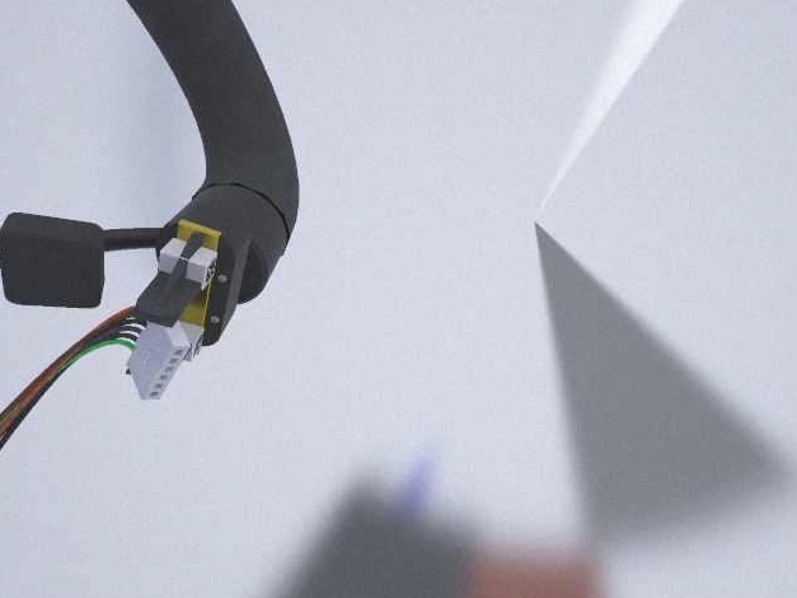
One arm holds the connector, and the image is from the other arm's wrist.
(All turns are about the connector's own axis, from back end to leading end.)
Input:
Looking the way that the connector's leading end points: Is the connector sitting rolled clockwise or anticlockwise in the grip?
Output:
anticlockwise

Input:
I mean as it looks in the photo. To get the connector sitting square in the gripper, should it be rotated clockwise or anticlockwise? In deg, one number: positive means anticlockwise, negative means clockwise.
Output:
+17

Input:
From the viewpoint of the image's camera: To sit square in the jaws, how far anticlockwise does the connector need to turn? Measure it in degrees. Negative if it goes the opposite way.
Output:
+17

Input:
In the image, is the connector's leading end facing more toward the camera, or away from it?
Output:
toward

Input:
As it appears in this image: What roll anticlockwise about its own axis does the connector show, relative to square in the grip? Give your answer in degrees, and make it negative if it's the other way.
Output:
-17
